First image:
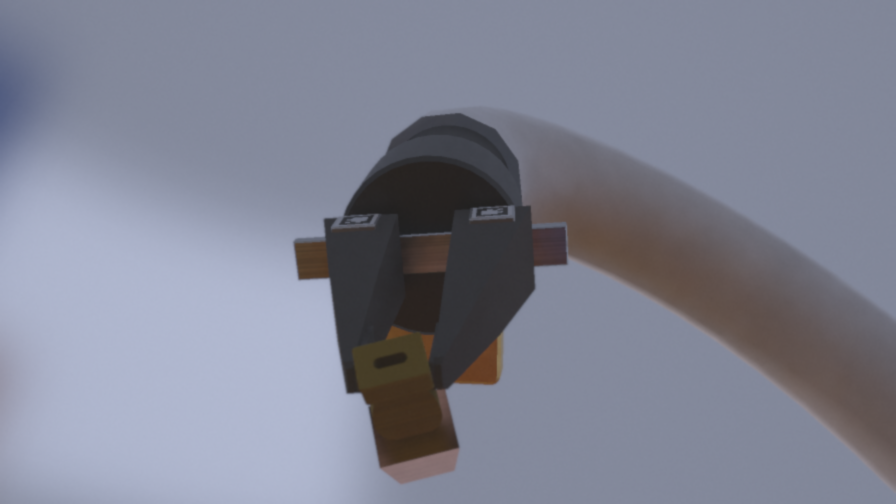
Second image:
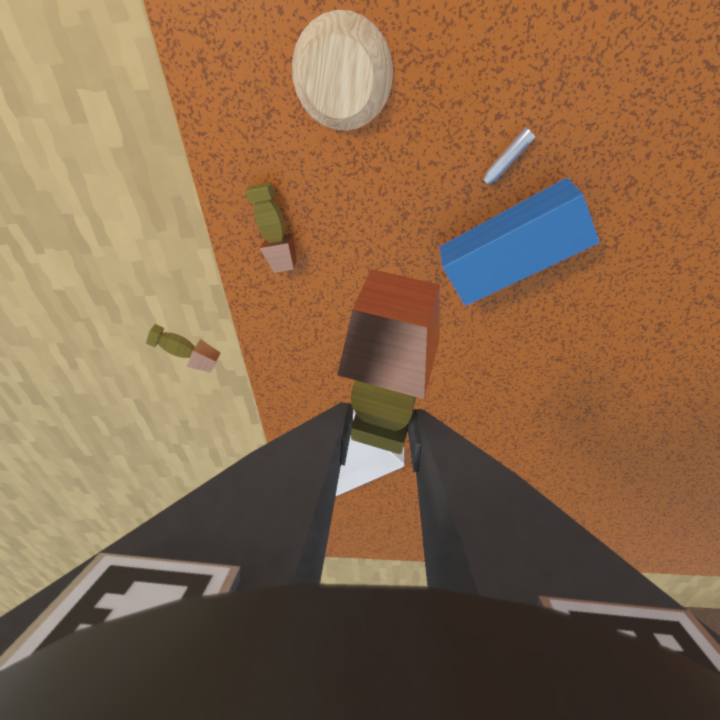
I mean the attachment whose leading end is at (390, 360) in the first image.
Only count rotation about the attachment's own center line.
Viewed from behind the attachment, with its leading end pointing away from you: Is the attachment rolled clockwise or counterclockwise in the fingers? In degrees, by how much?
13° clockwise
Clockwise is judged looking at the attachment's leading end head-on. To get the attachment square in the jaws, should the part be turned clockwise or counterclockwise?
Clockwise
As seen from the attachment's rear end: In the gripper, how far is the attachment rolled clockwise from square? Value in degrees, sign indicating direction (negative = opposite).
+13
